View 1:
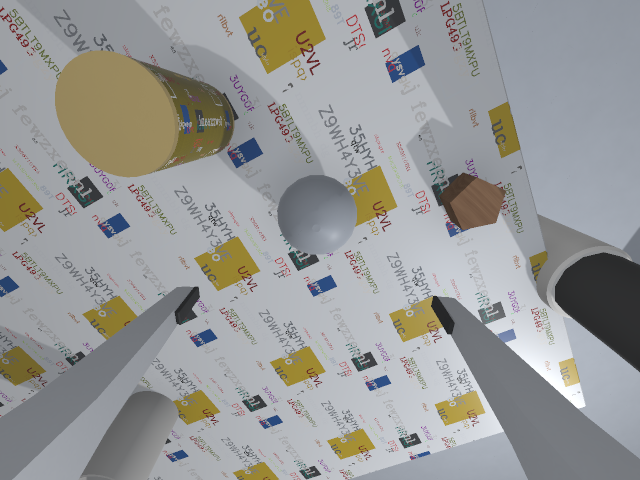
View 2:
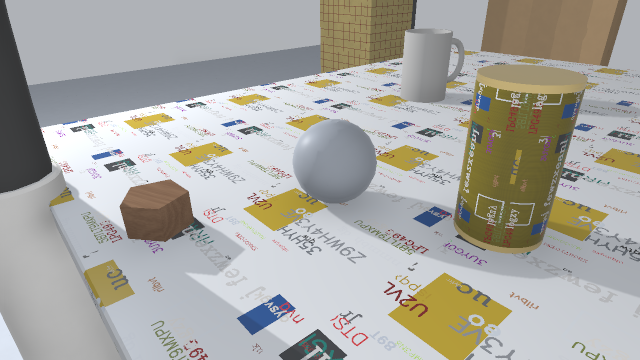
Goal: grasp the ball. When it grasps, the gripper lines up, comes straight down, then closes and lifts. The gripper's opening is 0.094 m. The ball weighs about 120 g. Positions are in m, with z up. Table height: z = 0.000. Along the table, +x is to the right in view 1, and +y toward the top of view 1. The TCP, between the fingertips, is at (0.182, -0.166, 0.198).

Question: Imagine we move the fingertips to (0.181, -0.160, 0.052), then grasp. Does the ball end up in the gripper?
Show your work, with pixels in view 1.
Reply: Open fingertips: (263, 195) and (372, 200)
Their height above the table: 0.052 m
Way in: clear.
The fingers overlap it by 0.017 m from their tips.
They meet a corner or a slope.
That's too steep for friction to hold.
Answer: No.
